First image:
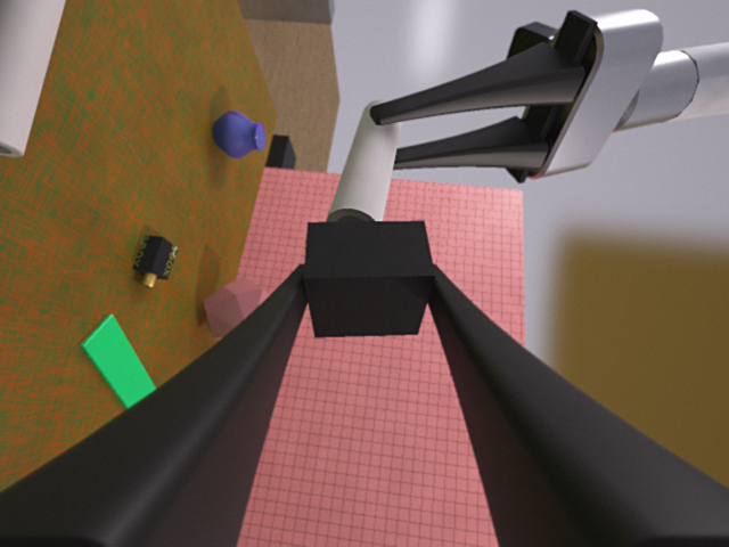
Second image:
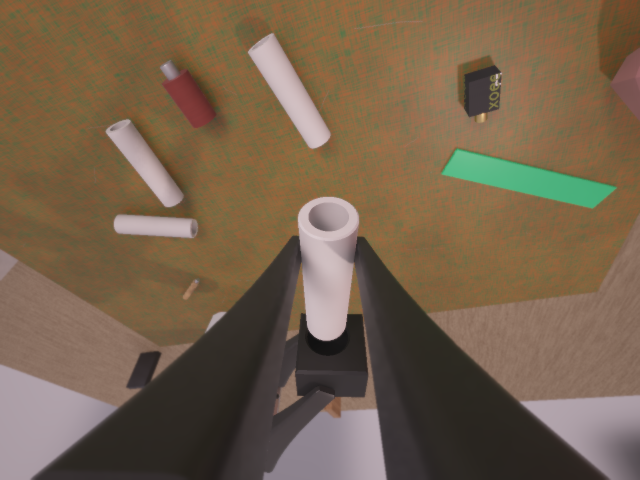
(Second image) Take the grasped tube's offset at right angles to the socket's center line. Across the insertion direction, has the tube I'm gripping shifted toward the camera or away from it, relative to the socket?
It has shifted away from the camera.
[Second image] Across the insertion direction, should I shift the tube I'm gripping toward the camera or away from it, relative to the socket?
I should shift it toward the camera.
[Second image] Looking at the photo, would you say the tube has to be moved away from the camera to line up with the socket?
No
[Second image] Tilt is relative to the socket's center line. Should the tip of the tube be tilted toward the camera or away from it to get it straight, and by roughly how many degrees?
Toward the camera, 12°
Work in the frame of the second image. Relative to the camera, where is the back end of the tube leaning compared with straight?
Toward the camera
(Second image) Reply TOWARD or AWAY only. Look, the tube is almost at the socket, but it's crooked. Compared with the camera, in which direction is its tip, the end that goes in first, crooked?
AWAY
